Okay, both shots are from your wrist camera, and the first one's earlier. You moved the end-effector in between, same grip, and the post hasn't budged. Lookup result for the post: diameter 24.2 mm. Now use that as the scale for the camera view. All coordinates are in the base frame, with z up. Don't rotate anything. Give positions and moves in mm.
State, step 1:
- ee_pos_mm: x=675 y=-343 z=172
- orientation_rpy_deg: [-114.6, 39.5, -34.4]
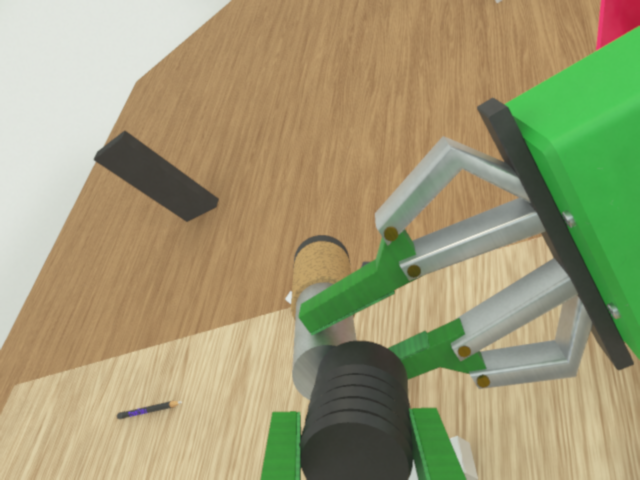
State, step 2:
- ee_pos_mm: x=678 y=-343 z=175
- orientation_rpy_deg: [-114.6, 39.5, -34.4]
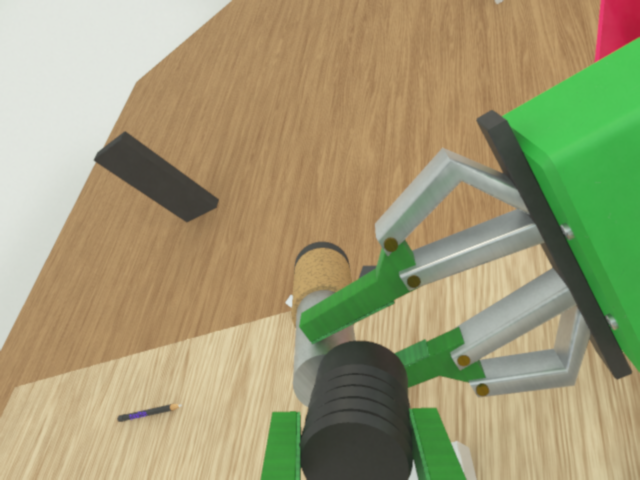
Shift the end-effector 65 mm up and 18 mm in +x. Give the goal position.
x=696 y=-343 z=240
